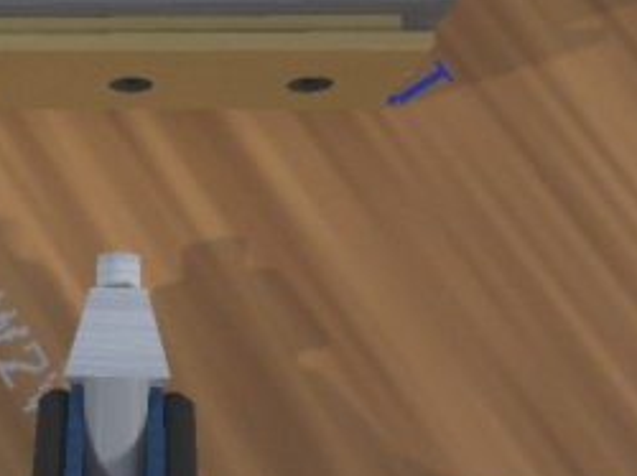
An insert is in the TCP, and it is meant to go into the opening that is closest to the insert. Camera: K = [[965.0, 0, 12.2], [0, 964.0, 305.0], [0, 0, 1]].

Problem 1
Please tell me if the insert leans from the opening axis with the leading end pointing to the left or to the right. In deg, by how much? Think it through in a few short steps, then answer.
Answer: Leading end at (119, 256)
30 mm back along its center line: (114, 465)
If it were straight, that would be at (114, 465)
The difference has a component of 0.1 px to the left
At about 7.11 px/mm, that's 0.1 / 7.11 = 0.0 mm
Its rear end leans asin(0.0 / 30) = 0° that way
So: 0°
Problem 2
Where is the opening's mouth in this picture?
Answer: (130, 85)
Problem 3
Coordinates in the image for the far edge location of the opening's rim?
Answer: (130, 92)
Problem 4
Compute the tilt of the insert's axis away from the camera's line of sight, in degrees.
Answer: 78°
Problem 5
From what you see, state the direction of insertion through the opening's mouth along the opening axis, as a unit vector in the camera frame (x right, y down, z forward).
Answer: [0.03, -0.99, 0.11]
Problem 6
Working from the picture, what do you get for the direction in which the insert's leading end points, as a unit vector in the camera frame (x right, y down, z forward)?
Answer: [0.04, -0.99, 0.15]
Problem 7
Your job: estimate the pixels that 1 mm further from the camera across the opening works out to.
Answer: 2.3
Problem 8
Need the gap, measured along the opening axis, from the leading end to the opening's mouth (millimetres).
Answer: 25.5 mm
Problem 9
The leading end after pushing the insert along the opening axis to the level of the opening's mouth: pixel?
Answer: (122, 87)
